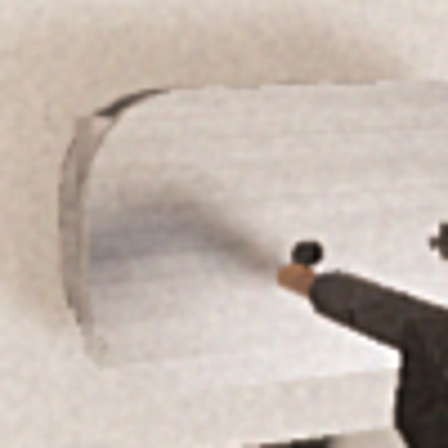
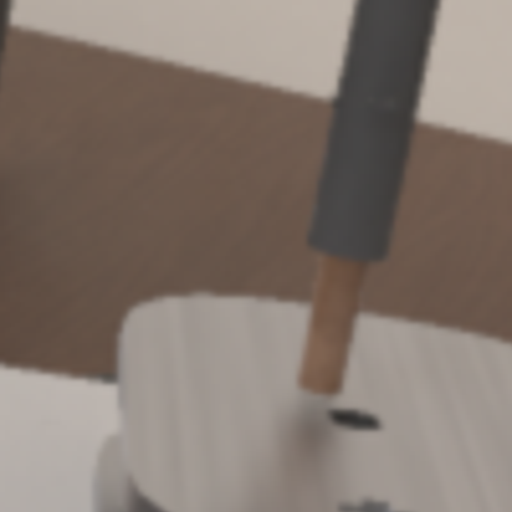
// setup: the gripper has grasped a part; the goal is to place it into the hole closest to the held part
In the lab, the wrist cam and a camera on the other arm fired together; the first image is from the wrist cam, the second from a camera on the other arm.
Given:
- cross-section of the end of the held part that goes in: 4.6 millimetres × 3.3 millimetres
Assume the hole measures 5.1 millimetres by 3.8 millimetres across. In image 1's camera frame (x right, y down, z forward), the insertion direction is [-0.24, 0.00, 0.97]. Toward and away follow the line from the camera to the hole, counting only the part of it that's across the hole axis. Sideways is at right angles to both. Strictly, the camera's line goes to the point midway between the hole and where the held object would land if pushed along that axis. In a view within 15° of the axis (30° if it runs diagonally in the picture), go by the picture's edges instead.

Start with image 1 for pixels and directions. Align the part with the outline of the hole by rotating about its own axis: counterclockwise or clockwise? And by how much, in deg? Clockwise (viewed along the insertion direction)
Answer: Hard to tell from this view: somewhere between 23° clockwise and 12° counterclockwise. A closer look or another angle would help.
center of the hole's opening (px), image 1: (308, 253)
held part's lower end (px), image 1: (291, 277)
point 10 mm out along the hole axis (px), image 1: (349, 267)
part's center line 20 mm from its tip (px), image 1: (377, 311)
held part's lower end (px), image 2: (319, 386)
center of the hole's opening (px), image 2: (354, 419)
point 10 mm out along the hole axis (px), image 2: (381, 290)
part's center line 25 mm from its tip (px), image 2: (385, 62)
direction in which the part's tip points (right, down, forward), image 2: [-0.22, 0.96, 0.17]
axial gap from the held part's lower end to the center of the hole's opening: 1 mm
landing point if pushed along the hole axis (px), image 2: (315, 401)
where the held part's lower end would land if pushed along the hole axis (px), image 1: (287, 275)
